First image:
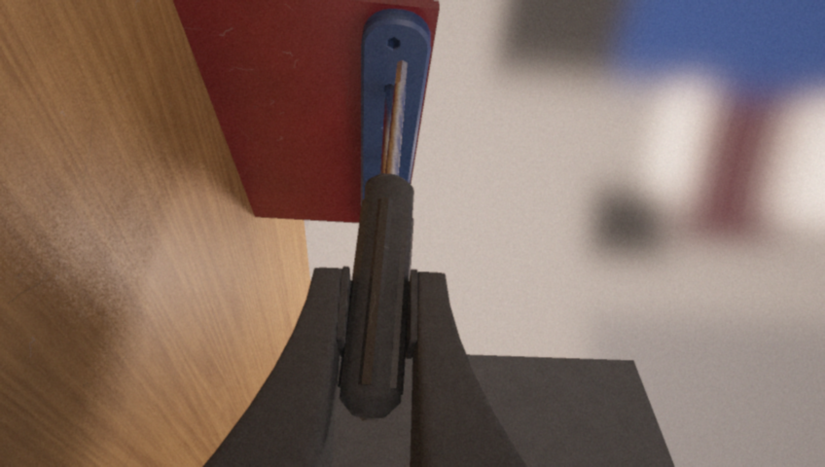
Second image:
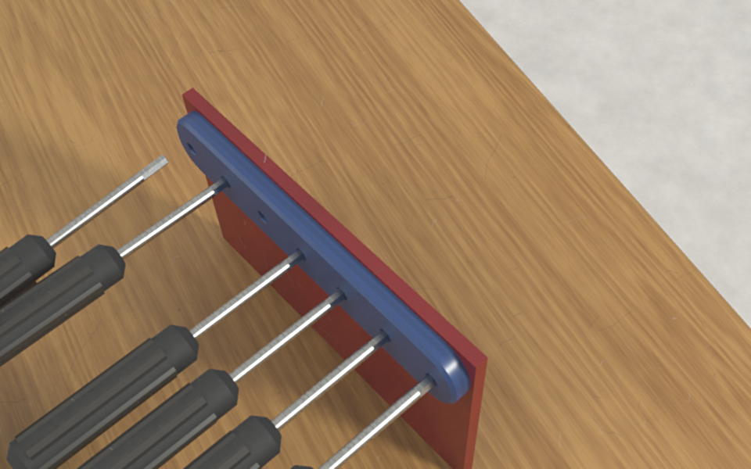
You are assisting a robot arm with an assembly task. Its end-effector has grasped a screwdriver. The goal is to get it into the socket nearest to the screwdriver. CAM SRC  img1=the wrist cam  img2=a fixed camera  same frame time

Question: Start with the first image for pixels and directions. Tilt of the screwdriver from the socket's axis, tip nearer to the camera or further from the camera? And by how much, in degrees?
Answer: 2° nearer

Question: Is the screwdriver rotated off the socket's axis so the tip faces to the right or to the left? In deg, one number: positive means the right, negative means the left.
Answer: 3

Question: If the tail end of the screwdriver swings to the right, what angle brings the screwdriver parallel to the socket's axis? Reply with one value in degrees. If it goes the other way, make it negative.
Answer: 3
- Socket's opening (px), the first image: [393, 43]
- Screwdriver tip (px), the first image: [402, 64]
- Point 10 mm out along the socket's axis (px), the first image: [392, 64]
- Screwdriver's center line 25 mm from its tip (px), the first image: [396, 123]
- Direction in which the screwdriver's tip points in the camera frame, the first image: [0.05, -0.87, 0.48]
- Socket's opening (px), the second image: [191, 148]
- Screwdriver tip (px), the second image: [165, 158]
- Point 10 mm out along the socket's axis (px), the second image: [166, 165]
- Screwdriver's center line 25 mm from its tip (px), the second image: [103, 204]
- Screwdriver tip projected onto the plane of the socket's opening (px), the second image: [189, 142]
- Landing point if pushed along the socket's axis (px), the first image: [402, 44]
